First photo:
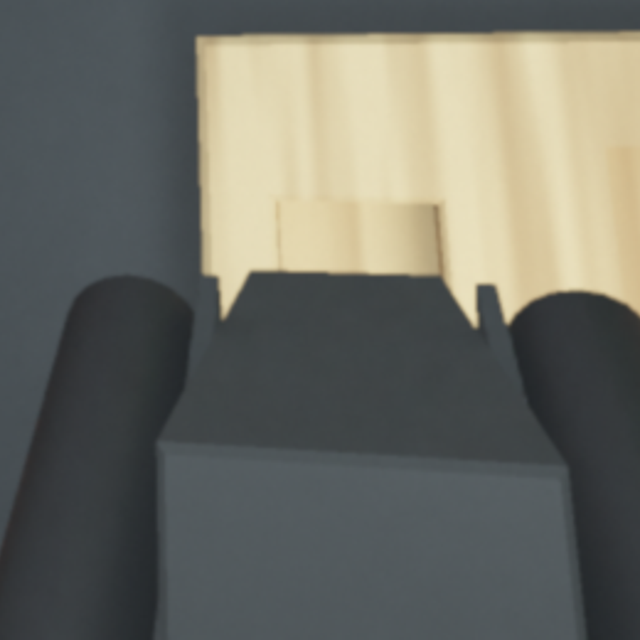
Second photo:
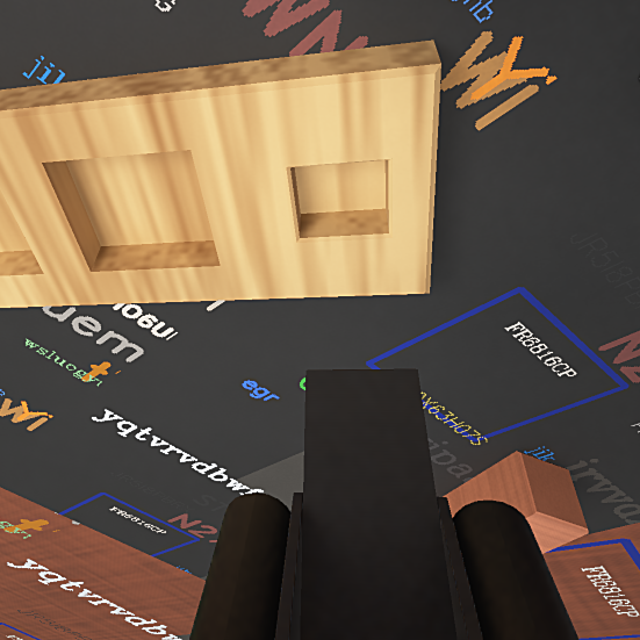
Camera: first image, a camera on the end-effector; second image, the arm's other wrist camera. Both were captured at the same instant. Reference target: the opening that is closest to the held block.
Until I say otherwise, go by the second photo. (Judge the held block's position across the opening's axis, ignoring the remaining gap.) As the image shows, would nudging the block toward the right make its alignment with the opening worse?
Yes
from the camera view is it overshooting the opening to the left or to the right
to the right
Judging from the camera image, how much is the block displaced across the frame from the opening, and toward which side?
1.8 mm toward the right
